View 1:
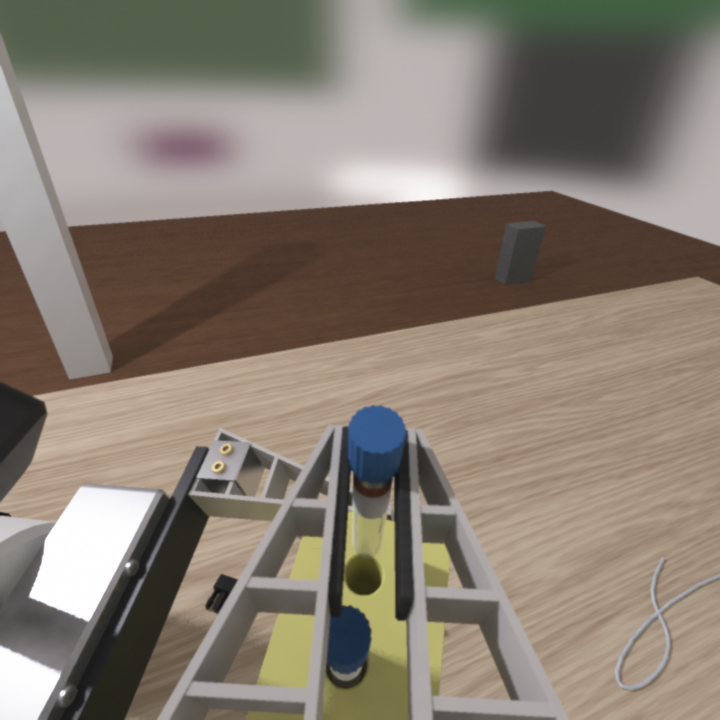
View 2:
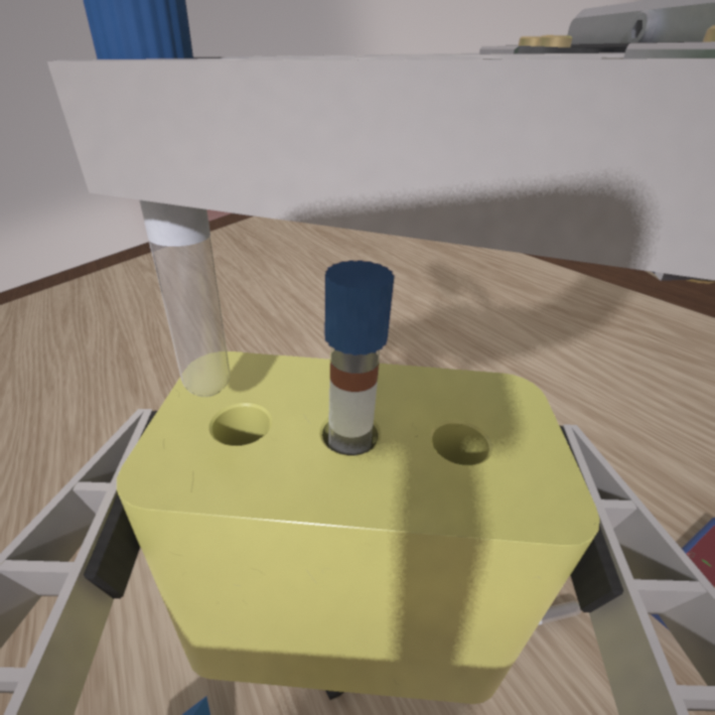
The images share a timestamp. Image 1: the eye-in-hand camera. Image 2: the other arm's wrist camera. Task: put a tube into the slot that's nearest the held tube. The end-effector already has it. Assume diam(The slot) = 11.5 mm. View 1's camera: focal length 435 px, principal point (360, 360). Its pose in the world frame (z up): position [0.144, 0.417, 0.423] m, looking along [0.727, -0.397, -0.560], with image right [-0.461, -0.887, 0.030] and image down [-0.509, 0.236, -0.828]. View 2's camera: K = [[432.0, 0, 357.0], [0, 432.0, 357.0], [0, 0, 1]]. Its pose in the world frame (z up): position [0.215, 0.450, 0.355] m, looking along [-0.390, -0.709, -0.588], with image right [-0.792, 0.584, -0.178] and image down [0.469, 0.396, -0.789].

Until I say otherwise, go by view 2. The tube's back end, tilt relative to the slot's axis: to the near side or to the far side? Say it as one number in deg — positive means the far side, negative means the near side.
0
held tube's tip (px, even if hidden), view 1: (366, 546)
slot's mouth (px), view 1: (364, 574)
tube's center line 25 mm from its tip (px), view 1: (369, 510)
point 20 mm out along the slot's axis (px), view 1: (366, 550)
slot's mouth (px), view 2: (241, 423)
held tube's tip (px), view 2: (209, 391)
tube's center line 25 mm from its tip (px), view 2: (186, 270)
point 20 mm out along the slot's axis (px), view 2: (229, 341)
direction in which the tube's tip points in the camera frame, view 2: [-0.05, 0.82, 0.57]
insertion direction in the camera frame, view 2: [-0.05, 0.82, 0.57]
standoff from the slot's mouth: 8.4 mm
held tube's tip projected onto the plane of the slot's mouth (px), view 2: (215, 423)
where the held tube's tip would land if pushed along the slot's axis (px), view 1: (365, 556)
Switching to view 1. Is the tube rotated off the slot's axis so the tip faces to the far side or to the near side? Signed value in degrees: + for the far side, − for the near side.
0
